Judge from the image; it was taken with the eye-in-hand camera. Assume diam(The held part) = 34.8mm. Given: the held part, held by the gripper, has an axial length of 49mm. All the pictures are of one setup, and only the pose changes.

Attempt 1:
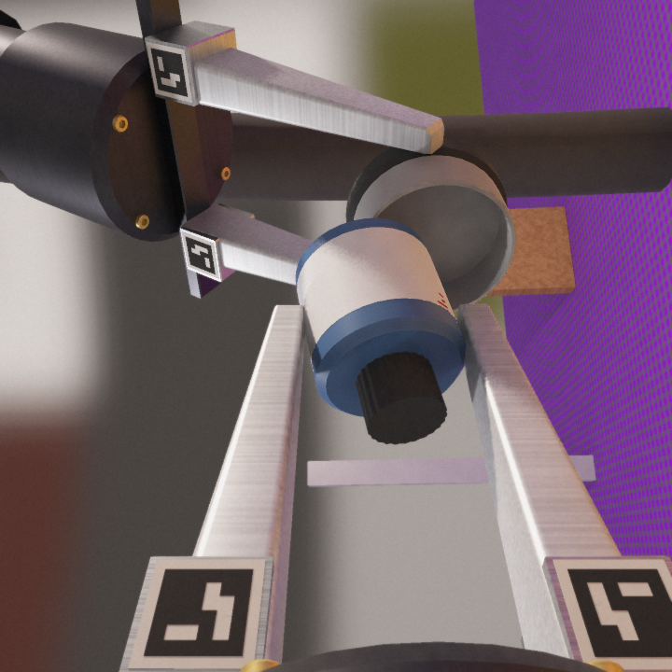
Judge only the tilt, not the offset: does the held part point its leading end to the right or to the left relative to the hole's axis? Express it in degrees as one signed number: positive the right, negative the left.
-5
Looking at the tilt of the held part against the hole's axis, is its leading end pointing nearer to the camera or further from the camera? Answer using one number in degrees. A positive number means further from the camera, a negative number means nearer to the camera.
-10
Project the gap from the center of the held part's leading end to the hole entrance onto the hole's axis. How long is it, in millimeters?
4.4 mm

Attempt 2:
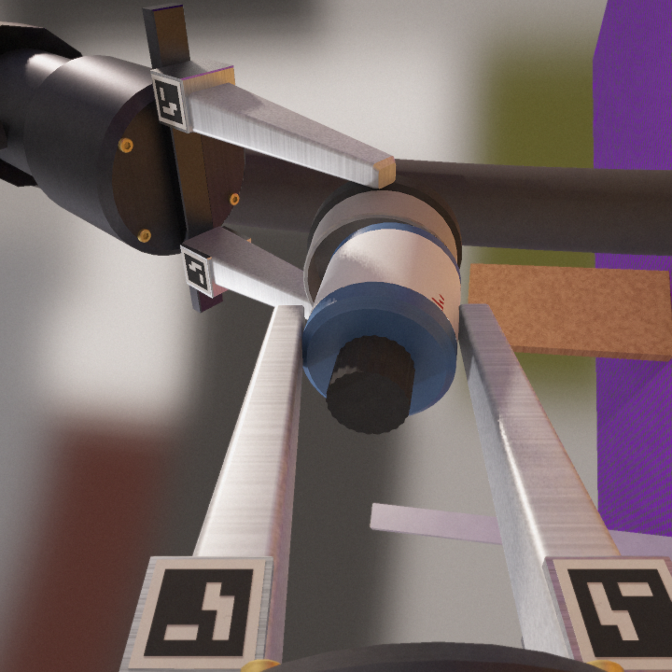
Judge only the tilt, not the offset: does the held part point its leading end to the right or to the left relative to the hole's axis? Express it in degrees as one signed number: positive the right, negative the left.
3
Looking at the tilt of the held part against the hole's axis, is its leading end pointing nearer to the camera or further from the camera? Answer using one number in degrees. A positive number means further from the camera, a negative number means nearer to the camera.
-1
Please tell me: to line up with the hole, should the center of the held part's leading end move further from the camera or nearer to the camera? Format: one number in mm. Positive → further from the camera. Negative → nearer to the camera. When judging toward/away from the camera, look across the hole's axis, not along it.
5.3
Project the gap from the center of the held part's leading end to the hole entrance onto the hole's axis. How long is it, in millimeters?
5.1 mm

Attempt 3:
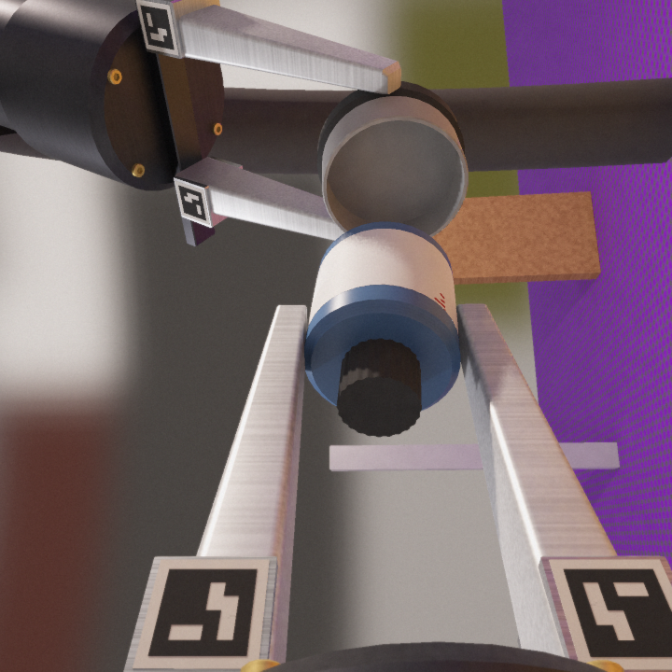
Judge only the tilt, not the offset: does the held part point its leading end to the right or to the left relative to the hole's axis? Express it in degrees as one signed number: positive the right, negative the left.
5
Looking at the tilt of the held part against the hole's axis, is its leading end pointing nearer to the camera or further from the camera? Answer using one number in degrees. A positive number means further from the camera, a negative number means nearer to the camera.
3
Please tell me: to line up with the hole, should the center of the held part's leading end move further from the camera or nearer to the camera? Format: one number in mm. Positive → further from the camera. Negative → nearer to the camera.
-8.3
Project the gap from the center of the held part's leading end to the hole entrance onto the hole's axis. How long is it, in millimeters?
31.3 mm

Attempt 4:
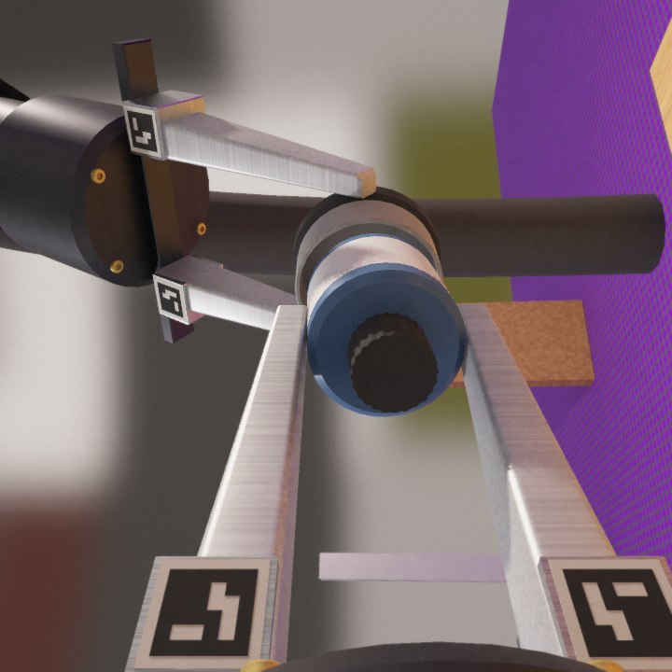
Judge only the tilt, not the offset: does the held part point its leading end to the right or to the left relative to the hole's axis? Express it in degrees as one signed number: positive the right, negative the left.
-3
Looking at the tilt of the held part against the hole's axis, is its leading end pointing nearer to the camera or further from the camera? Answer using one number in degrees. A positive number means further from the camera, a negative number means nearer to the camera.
9
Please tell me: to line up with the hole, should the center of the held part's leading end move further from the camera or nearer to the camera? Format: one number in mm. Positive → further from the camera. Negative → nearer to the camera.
4.3
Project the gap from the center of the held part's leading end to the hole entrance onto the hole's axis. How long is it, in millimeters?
12.4 mm

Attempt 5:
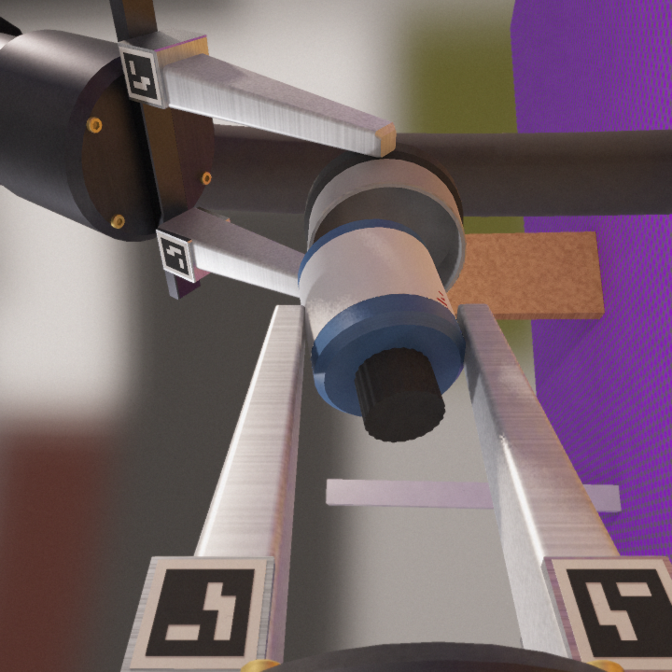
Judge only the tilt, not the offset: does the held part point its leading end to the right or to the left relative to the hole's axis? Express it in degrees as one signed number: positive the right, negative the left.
-8
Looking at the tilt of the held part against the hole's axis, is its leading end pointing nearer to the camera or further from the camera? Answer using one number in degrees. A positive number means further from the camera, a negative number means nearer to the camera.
-8
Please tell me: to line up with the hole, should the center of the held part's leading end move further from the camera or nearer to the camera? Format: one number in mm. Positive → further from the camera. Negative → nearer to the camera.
0.0
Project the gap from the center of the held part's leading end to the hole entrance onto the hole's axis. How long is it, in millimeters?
5.9 mm

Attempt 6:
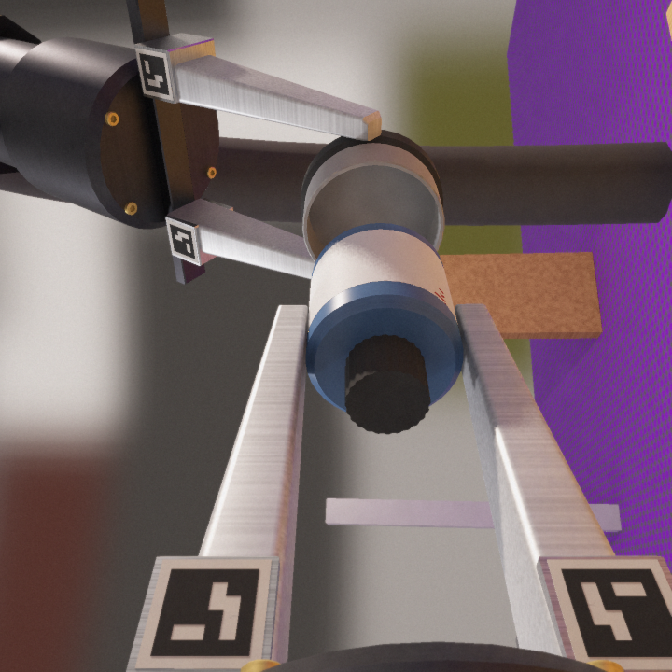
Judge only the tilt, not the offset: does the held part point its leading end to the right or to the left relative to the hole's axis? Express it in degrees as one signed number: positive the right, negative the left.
0
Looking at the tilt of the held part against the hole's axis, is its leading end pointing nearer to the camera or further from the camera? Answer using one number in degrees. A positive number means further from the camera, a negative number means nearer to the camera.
0
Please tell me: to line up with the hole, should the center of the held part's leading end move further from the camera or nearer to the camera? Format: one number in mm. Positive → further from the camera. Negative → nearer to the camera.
0.0
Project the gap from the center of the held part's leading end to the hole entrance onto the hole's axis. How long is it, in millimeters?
28.9 mm

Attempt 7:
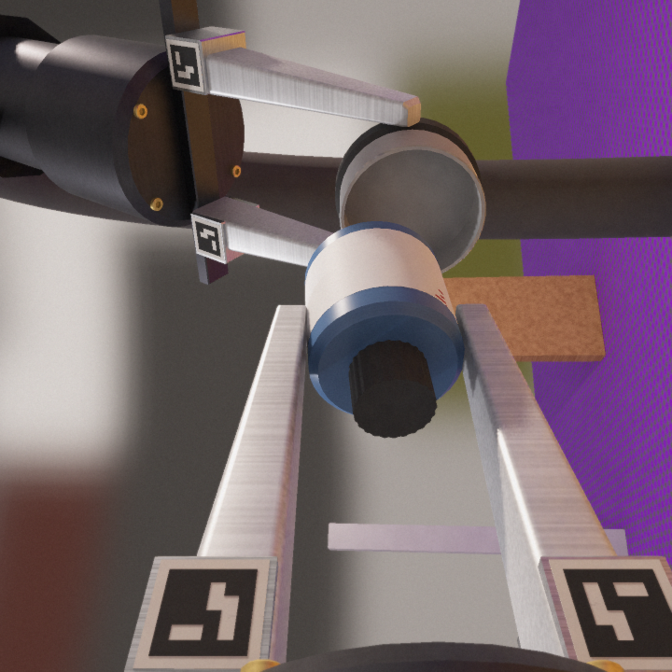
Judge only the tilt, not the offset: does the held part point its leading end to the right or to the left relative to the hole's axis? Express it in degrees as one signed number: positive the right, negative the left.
-3
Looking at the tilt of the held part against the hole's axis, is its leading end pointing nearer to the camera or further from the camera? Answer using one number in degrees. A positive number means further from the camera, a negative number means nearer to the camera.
-6
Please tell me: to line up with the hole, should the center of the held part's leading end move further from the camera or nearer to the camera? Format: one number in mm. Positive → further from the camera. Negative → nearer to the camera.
-2.7
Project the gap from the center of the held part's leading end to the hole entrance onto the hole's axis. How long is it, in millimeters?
26.1 mm

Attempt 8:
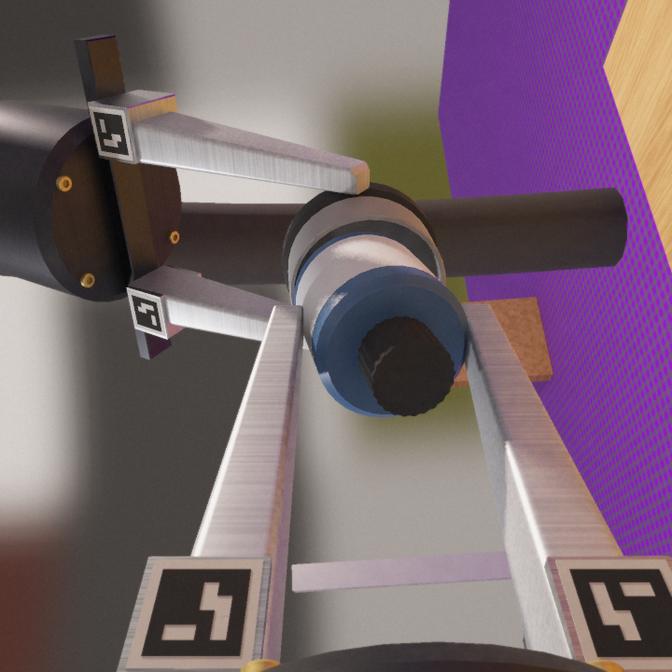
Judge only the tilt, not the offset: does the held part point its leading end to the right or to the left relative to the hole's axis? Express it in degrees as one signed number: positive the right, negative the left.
-8
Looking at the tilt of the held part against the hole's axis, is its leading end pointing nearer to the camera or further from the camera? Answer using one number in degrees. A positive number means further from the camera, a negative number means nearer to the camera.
4
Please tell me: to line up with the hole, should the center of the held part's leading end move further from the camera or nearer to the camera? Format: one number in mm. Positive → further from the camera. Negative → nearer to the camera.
1.3
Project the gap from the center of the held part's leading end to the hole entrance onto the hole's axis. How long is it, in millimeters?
2.5 mm
